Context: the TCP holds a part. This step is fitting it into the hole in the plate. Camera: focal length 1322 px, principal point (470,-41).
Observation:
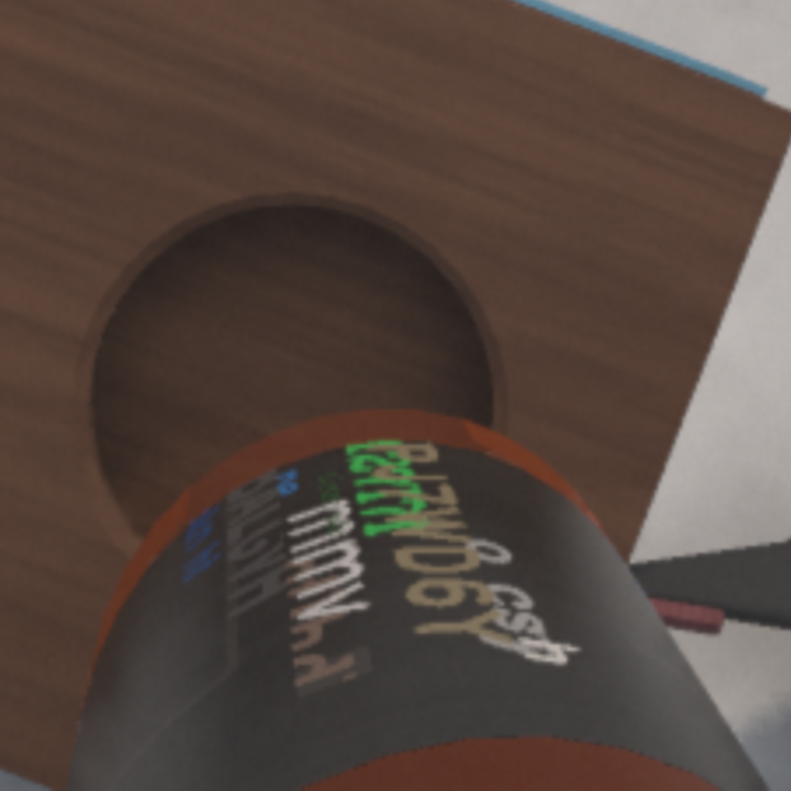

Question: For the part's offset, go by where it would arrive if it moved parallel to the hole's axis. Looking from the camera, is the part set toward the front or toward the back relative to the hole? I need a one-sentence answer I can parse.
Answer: It is set toward the back.

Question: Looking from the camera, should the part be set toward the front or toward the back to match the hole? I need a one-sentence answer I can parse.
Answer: It should be set toward the front.

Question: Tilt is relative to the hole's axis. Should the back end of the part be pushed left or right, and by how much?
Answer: Left, 10°

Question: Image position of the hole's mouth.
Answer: (289,411)

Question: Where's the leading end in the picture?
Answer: (369,671)

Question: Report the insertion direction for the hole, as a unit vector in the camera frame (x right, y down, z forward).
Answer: [0.00, 0.00, 1.00]

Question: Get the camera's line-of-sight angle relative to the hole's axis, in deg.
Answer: 20

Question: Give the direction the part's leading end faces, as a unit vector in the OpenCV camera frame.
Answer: [-0.18, -0.01, 0.98]

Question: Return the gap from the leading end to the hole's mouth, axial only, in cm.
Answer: 4.87

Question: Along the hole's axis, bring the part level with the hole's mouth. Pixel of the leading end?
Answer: (396,484)

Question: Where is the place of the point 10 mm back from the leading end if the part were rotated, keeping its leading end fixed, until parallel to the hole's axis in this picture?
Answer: (361,728)
